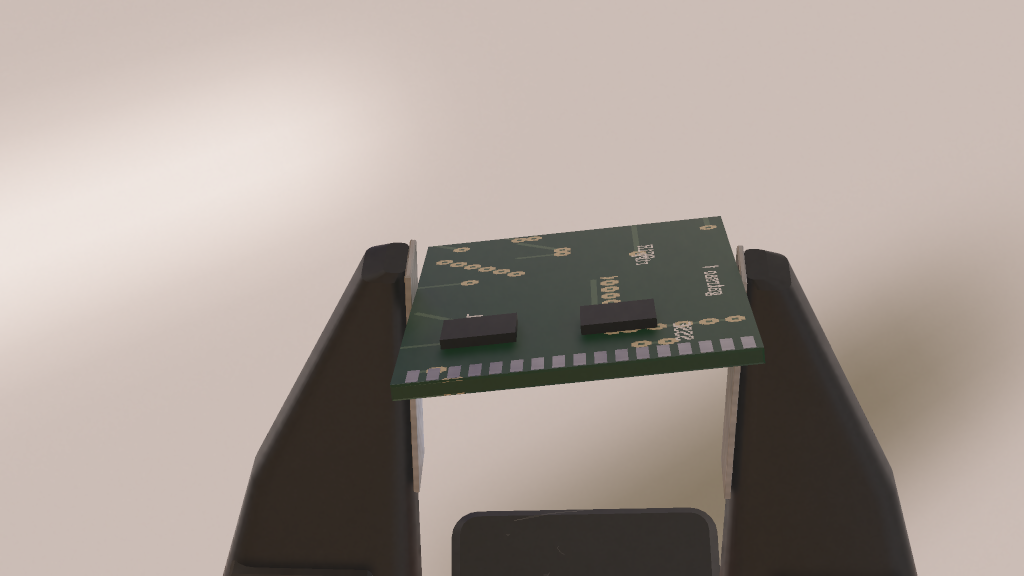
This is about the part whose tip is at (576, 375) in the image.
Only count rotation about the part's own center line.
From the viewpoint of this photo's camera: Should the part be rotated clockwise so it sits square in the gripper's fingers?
yes
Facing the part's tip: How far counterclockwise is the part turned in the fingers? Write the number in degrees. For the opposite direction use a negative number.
7
